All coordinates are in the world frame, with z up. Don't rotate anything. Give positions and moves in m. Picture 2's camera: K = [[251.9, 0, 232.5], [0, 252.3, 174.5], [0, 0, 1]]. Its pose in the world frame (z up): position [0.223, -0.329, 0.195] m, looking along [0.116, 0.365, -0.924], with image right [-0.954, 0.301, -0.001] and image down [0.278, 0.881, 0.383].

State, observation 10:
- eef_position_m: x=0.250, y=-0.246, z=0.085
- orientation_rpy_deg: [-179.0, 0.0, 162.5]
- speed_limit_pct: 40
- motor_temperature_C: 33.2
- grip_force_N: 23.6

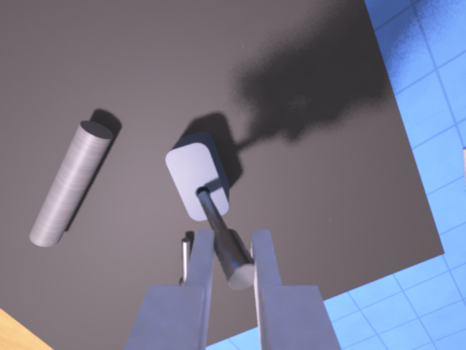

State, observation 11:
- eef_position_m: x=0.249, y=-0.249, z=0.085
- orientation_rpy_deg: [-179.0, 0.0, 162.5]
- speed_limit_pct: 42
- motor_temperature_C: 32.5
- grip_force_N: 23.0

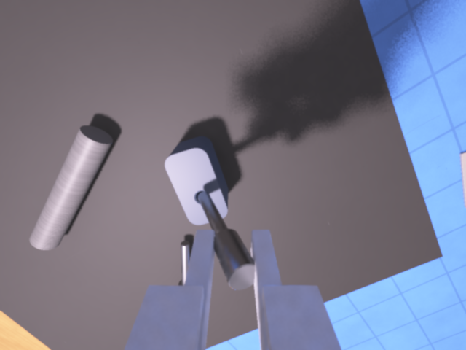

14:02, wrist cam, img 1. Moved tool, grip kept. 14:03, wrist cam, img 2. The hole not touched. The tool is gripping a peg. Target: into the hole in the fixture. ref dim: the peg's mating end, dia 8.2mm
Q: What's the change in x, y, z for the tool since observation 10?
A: x=-0.001, y=-0.003, z=0.000

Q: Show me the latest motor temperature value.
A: 32.5 C

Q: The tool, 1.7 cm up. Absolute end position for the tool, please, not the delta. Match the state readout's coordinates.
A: x=0.249, y=-0.249, z=0.102
